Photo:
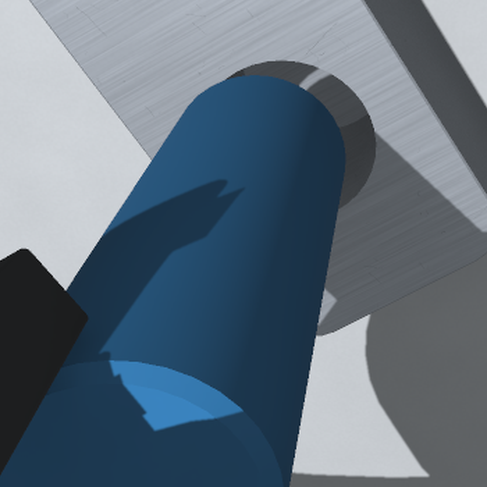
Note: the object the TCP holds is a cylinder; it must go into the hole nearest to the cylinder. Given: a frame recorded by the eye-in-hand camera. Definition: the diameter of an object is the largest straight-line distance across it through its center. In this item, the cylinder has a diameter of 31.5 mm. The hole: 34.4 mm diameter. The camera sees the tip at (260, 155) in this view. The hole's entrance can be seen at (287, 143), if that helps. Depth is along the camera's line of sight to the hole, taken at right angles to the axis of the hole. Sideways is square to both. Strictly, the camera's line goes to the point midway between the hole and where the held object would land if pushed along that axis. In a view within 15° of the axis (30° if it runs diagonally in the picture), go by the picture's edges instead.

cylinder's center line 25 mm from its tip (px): (240, 204)
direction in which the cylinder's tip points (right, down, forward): [-0.09, -0.33, 0.94]
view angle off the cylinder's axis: 21 degrees
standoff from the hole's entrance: 11 mm
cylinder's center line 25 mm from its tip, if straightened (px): (235, 217)
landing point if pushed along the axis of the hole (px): (270, 131)

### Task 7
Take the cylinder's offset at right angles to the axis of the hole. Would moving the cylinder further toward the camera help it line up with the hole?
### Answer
No

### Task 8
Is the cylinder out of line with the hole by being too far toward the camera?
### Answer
Yes

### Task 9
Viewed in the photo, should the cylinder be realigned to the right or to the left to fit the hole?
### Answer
Right

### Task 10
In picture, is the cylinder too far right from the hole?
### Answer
No

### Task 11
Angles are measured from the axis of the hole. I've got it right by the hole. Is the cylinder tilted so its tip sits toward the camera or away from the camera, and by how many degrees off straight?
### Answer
Tip away from the camera, 6°

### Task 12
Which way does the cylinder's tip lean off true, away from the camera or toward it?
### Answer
Away
